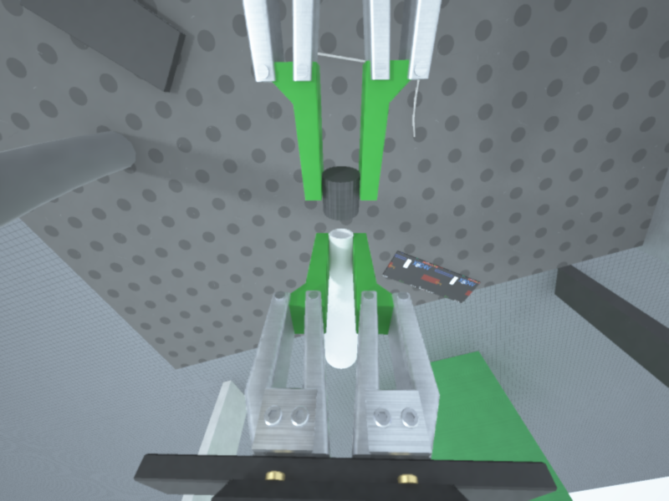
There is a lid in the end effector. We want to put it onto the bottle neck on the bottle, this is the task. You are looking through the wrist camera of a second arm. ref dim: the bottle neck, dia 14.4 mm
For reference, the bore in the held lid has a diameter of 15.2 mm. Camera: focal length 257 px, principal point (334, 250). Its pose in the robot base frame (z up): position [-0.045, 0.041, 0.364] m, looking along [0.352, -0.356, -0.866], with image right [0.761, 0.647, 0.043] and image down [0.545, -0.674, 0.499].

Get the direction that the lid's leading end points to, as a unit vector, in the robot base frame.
[0.65, -0.73, -0.19]
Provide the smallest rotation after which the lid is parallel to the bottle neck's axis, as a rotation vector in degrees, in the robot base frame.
[-8, -7, -1]
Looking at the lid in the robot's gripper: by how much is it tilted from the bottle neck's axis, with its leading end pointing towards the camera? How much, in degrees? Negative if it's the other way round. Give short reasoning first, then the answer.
If it were straight, the lid would be seen about 68° from end-on
It's seen about 58° from end-on
Its rear end leans 68 - 58 = 10° towards the camera, so its leading end points away from the camera
So: -10
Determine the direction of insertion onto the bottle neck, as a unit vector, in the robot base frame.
[0.66, -0.75, -0.01]
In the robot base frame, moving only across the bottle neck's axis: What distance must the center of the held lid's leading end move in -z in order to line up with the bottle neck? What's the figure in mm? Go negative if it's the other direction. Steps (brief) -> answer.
Move right ≈ 0.1 mm, along [0.75, 0.66, 0.07]
Move away from the camera ≈ 3.7 mm, along [0.04, 0.05, -1.00]
z: 0.1 × 0.07 + 3.7 × -1.0 = -3.7 mm
So: 3.7
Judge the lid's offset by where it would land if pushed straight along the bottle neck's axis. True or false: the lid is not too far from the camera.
True
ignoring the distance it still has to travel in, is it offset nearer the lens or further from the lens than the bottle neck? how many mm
nearer the lens, 3.7 mm
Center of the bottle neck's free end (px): (341, 233)
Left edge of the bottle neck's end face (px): (329, 233)
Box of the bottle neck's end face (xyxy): [329, 228, 353, 239]
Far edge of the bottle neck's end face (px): (341, 228)
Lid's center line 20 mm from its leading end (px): (341, 176)
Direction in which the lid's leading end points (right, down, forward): [0.02, 0.76, 0.65]
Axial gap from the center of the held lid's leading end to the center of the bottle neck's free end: 16.0 mm
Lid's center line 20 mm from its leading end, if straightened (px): (341, 174)
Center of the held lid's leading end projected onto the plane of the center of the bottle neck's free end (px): (341, 236)
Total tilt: 10 degrees
